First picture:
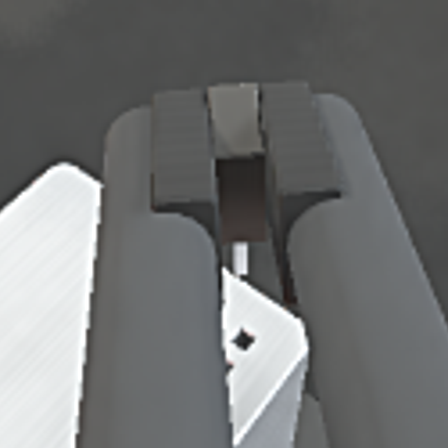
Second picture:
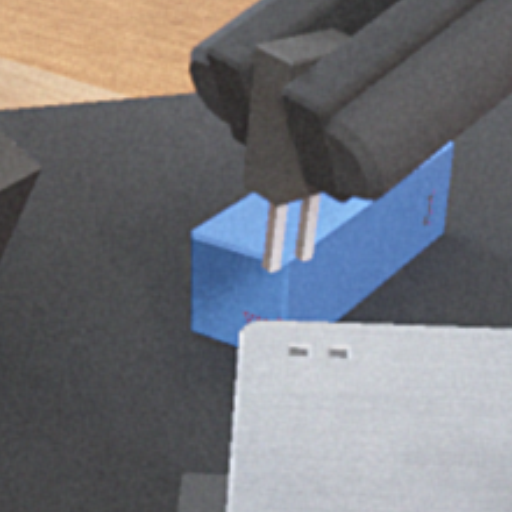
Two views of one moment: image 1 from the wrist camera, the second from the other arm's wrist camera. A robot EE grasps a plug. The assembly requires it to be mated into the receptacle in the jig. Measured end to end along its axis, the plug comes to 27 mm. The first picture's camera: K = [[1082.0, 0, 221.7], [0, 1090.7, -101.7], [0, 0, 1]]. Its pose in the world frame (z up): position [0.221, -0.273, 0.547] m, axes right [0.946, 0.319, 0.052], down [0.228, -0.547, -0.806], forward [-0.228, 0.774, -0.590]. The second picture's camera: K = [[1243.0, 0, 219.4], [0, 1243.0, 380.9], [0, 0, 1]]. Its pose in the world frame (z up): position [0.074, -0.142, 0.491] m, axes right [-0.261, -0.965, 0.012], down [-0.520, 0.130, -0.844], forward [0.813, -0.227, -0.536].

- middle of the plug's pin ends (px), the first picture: (239, 253)
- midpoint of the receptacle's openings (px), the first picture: (232, 352)
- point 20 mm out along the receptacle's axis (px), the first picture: (241, 263)
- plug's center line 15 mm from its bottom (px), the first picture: (237, 182)
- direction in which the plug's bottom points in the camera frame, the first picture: [0.03, 0.79, 0.61]
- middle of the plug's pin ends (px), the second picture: (287, 262)
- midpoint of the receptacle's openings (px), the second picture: (319, 350)
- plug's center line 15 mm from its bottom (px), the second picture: (301, 147)
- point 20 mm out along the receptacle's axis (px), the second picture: (328, 207)
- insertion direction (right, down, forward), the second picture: [-0.01, 0.84, 0.54]
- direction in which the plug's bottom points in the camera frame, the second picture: [-0.08, 0.81, 0.58]
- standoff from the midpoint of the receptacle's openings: 14.1 mm
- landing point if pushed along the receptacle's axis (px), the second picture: (282, 362)
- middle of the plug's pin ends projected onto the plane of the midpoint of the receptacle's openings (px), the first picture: (233, 315)
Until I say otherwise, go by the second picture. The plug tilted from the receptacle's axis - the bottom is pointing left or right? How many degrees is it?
4 degrees left
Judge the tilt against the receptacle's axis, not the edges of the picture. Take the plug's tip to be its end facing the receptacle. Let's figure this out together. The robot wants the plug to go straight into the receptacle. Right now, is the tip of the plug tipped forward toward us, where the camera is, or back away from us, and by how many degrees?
Back away from us, 3 degrees.
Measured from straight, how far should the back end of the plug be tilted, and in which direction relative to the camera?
3°, away from the camera
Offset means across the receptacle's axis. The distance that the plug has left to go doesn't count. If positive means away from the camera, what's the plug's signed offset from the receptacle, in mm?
-3.4 mm
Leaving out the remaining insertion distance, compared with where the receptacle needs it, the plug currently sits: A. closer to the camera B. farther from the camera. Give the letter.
A
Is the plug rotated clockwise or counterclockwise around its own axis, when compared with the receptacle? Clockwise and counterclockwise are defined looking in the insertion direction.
counterclockwise
